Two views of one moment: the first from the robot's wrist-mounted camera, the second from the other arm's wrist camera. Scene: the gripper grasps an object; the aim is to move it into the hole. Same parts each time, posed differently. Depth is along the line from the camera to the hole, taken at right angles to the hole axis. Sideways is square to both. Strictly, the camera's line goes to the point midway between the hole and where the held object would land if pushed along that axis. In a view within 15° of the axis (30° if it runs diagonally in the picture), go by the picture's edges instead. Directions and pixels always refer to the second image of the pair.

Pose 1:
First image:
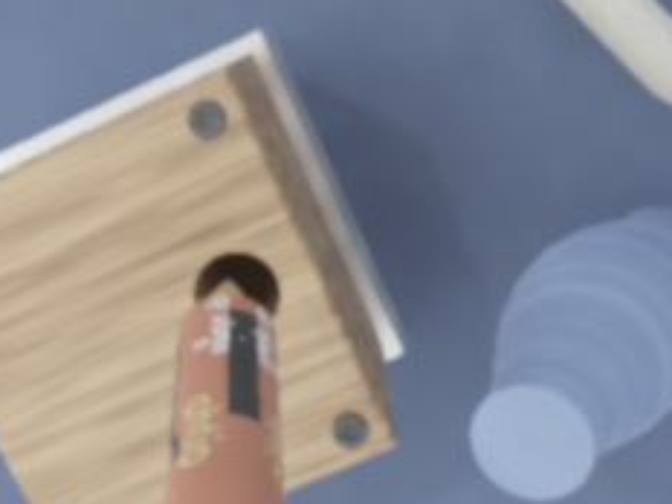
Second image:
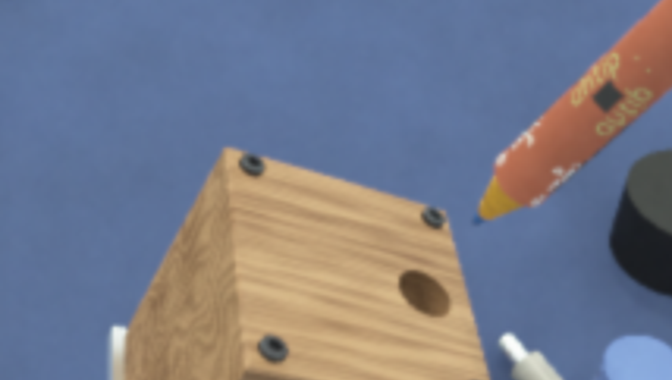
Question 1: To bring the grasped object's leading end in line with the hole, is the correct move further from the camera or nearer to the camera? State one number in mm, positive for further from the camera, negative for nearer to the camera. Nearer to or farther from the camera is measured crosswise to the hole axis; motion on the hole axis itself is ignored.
-5.2
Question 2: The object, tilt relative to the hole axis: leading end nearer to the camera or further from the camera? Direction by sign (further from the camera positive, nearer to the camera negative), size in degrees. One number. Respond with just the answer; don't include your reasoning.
12.0
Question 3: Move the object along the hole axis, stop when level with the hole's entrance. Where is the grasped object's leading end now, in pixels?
[429, 279]
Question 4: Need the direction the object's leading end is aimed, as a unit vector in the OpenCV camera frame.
[-0.49, 0.37, 0.79]

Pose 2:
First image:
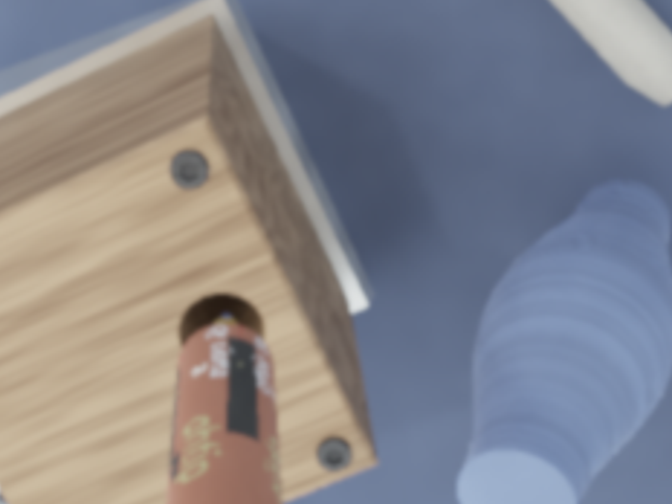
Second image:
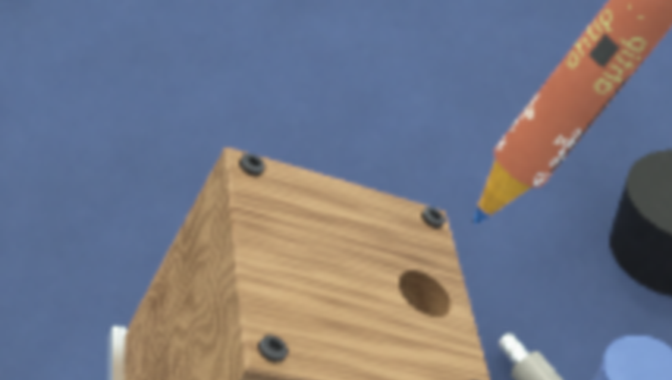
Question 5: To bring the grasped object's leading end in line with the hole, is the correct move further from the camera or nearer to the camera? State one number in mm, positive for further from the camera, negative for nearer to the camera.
-9.5
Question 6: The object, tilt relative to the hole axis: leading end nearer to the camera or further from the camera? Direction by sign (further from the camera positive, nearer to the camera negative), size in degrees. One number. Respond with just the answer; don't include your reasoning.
-1.8
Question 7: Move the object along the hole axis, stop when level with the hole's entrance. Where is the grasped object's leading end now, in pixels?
[436, 271]
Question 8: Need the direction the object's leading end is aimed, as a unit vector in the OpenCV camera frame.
[-0.50, 0.59, 0.63]

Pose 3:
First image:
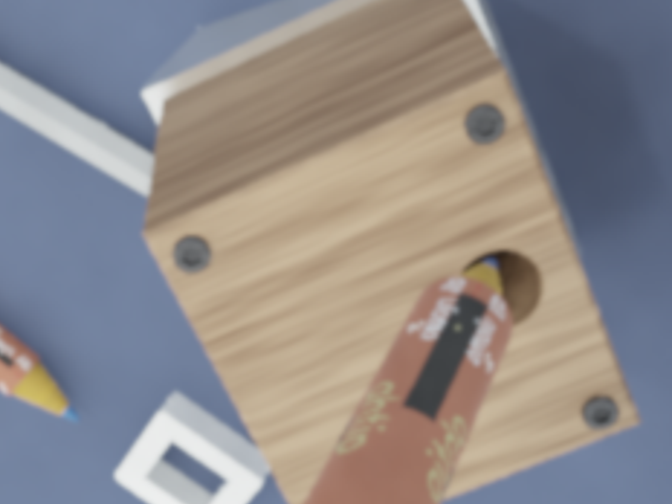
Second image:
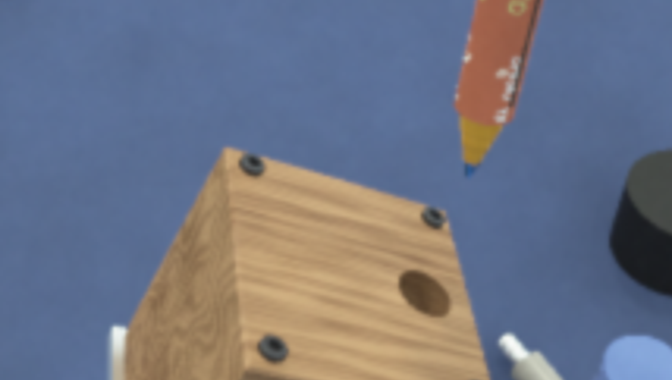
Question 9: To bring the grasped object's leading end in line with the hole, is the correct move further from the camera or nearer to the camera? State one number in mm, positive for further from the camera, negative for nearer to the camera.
-12.9
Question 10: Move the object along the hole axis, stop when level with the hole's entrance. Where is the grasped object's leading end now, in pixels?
[416, 244]
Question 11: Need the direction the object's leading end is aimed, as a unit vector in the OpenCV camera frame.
[-0.16, 0.67, 0.73]

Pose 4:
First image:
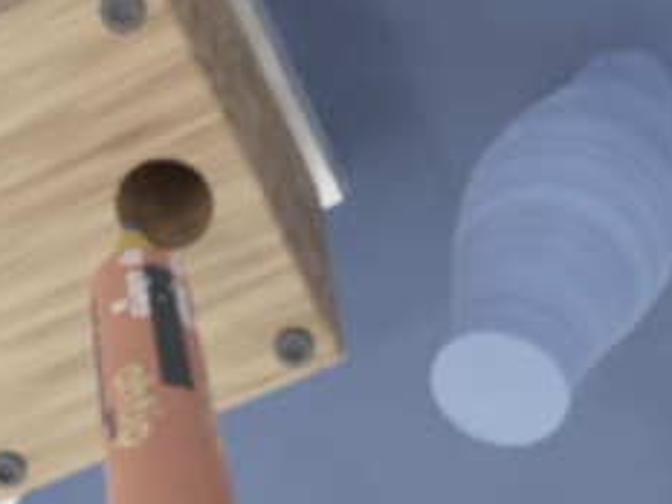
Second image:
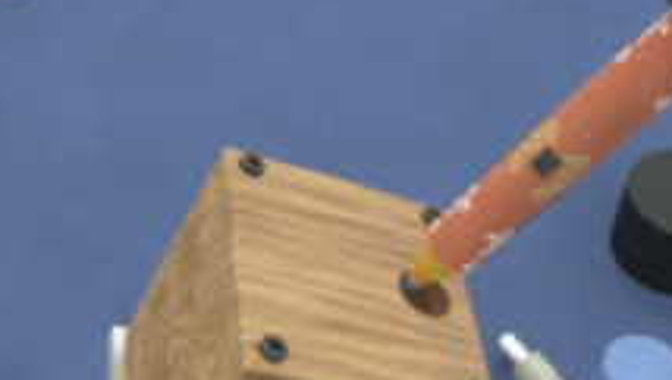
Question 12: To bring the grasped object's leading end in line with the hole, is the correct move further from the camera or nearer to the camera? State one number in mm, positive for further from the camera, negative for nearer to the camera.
4.1
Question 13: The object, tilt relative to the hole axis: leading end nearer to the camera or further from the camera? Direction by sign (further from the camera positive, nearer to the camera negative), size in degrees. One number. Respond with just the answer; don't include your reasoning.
4.0
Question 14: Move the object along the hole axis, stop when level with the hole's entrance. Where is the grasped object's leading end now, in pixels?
[403, 290]
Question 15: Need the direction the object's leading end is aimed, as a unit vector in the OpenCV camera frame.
[-0.58, 0.44, 0.69]

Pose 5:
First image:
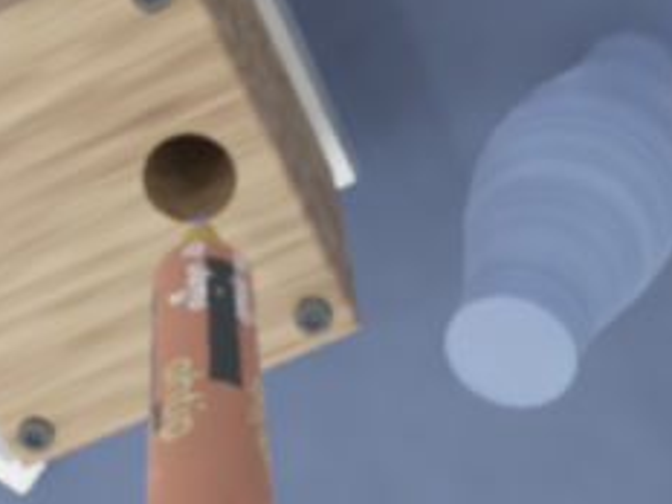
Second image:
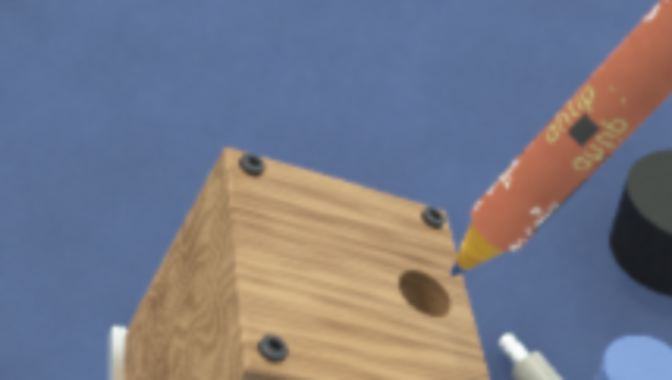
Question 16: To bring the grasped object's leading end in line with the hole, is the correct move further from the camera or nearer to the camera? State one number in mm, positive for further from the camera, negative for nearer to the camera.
1.9
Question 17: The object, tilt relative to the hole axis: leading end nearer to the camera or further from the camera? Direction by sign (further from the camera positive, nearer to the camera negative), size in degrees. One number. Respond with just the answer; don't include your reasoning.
5.6
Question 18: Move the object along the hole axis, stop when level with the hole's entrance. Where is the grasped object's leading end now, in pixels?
[429, 303]
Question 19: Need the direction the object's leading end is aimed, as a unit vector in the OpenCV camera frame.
[-0.50, 0.48, 0.72]

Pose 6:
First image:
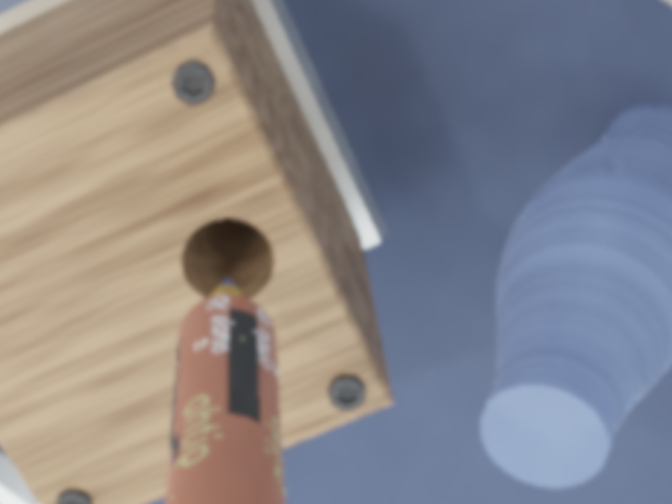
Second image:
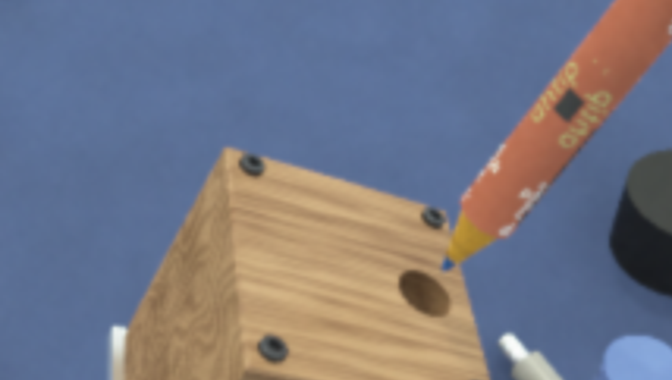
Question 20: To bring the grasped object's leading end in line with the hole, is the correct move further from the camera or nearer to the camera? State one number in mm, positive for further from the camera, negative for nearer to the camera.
0.0
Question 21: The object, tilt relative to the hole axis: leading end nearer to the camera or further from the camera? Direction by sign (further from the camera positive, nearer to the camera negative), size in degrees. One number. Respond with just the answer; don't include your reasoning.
0.0
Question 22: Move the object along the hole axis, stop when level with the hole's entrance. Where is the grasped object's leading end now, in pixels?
[424, 293]
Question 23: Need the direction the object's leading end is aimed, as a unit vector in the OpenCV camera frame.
[-0.50, 0.57, 0.66]
